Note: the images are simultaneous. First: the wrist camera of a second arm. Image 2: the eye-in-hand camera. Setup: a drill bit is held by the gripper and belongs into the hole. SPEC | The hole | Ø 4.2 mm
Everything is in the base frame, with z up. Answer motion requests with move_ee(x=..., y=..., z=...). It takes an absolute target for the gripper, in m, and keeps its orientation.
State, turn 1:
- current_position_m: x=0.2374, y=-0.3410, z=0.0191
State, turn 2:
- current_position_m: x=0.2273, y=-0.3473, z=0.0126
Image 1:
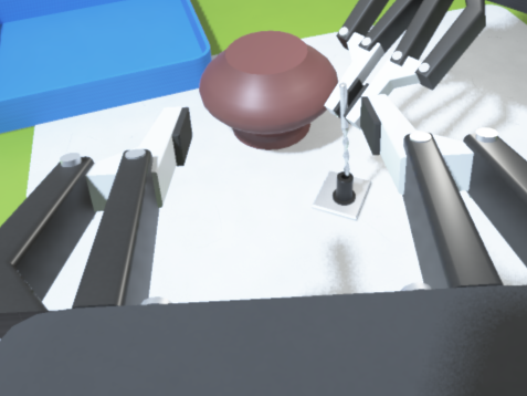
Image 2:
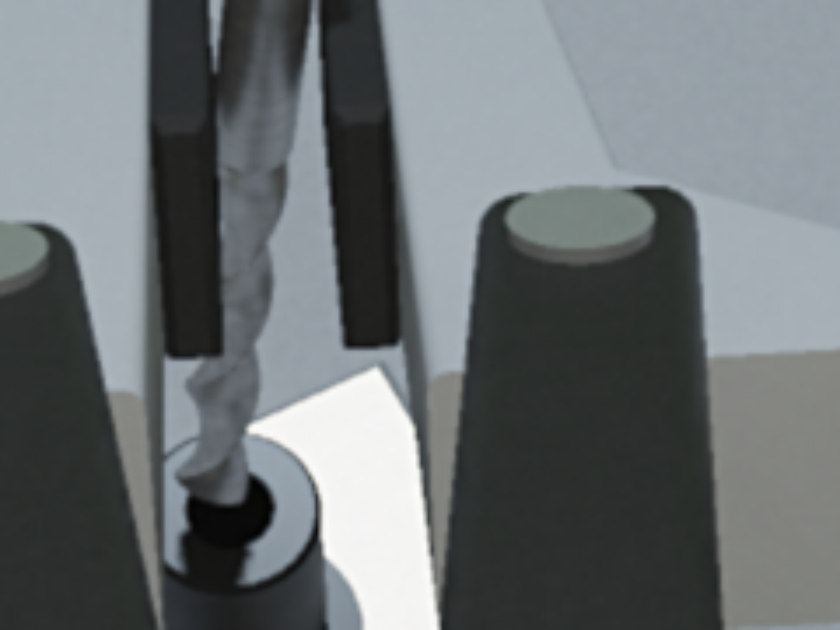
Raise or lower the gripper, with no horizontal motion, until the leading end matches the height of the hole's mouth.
move_ee(x=0.2273, y=-0.3473, z=0.0098)

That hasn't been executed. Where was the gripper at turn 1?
x=0.2374, y=-0.3410, z=0.0191
